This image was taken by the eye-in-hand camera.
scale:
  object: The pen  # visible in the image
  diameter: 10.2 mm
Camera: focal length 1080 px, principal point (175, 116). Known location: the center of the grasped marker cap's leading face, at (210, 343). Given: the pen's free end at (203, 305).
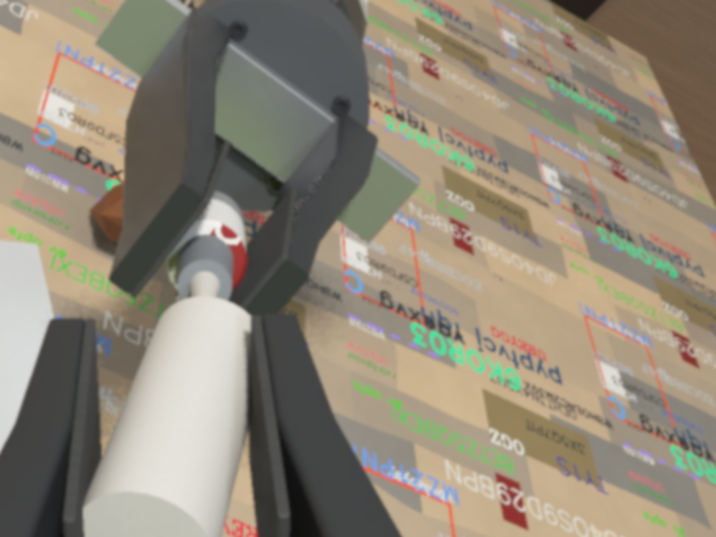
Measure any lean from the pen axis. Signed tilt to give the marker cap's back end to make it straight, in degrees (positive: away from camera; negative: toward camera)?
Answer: -17°
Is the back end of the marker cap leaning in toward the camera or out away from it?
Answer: away
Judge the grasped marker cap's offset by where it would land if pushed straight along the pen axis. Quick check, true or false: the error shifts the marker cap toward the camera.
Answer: True
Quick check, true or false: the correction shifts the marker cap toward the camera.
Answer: False
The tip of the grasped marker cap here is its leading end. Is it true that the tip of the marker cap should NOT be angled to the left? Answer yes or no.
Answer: no
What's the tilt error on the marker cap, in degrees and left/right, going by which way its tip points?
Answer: 10° right
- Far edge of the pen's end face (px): (203, 314)
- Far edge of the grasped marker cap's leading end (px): (211, 390)
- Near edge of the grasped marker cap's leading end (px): (209, 295)
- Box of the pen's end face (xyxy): [194, 295, 213, 314]
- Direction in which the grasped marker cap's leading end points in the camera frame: [0.22, -0.39, 0.89]
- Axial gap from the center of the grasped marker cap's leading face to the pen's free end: 22.4 mm
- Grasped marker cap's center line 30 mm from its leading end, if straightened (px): (208, 432)
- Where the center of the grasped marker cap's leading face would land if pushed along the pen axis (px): (211, 297)
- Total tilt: 20 degrees
